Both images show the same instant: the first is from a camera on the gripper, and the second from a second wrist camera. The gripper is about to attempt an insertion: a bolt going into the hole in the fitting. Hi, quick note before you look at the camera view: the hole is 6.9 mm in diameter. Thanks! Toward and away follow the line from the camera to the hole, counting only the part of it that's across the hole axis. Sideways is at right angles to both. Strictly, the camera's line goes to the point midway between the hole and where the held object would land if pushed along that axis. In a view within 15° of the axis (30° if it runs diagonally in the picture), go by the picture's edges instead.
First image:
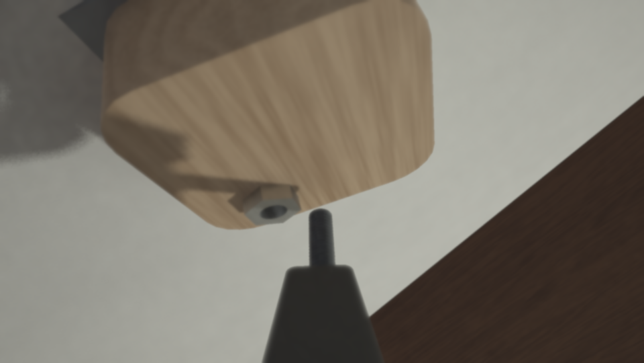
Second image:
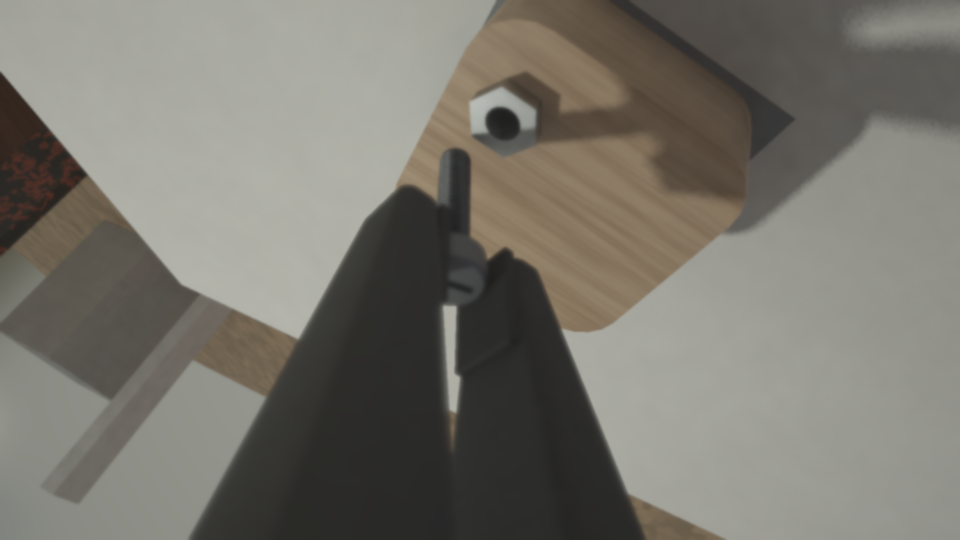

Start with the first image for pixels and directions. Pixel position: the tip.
x=320, y=216
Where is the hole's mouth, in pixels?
x=273, y=212
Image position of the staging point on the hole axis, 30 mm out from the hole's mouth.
x=298, y=336
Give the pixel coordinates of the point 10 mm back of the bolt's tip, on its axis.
x=321, y=248
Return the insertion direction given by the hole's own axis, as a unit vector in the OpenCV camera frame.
[-0.23, -0.83, 0.50]
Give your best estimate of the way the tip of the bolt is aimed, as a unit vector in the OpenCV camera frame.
[-0.03, -0.67, 0.74]
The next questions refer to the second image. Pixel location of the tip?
x=455, y=159
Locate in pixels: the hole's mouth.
x=502, y=123
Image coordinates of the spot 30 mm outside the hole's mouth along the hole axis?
x=439, y=220
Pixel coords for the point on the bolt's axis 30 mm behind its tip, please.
x=451, y=272
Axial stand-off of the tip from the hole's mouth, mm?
3 mm
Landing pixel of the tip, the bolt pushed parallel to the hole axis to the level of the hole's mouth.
x=461, y=151
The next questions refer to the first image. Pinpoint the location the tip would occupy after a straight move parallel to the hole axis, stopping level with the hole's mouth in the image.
x=317, y=205
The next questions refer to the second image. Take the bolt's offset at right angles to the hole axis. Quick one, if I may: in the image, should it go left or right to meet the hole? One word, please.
right
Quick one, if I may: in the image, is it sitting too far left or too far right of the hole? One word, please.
left
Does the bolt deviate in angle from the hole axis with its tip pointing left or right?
Left
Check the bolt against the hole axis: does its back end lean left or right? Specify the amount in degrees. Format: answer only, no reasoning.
Right, 19 deg
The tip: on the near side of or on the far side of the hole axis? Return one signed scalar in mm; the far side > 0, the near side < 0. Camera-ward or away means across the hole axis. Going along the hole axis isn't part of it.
11
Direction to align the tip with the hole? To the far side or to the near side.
Near side
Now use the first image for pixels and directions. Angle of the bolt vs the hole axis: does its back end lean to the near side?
Yes
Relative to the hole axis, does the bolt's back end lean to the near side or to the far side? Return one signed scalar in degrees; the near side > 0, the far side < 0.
17
